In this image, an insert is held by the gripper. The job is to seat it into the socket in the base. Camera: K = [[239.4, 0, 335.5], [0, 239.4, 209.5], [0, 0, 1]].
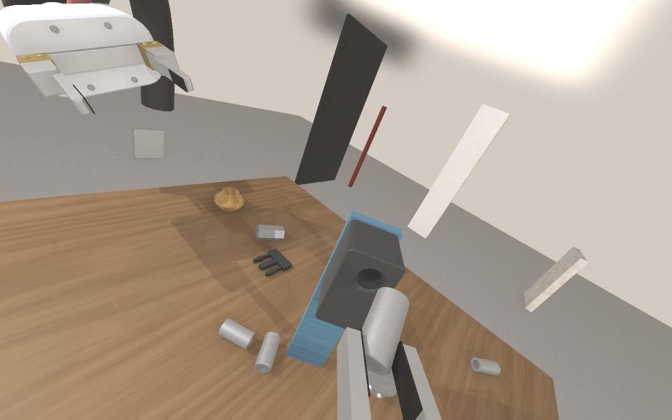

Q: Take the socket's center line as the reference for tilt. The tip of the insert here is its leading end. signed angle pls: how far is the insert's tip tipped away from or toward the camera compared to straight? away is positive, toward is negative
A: -11°
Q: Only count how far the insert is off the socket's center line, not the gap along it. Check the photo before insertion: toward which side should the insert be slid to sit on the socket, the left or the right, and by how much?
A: The left, 11 mm
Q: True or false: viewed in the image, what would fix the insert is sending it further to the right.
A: False
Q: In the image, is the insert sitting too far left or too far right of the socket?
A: Right
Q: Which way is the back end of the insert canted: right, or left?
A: It's canted left.
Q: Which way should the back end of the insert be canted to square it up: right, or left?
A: It should be canted right.
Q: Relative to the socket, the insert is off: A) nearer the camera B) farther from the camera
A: A
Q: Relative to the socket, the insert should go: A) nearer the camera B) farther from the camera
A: B
